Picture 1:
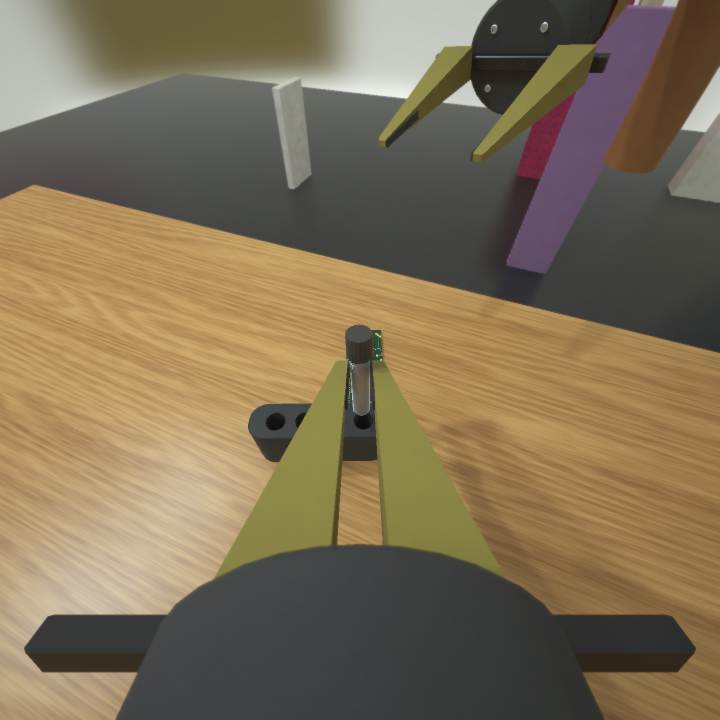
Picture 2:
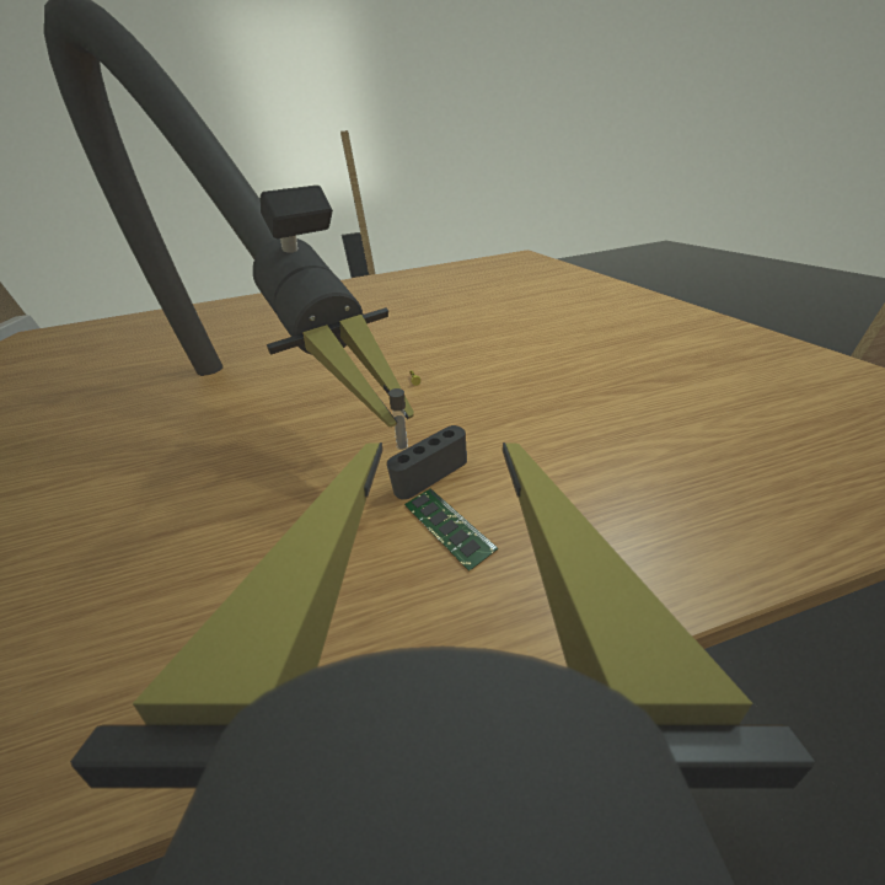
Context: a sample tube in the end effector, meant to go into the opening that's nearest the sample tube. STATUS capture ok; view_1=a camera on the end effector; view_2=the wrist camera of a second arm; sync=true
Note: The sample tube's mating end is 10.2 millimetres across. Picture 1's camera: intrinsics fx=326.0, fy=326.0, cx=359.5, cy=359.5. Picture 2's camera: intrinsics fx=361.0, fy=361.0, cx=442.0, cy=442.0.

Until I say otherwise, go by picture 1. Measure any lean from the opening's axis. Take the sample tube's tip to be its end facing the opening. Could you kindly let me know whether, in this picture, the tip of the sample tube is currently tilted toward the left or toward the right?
The tip is tilted toward the right.
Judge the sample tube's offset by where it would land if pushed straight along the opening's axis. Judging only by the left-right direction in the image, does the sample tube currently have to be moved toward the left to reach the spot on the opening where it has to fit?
No
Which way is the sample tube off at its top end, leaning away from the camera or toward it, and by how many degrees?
Away from the camera, 6.2°
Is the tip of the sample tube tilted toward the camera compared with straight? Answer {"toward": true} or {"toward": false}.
{"toward": true}
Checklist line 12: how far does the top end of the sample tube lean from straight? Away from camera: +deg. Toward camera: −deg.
6.2°
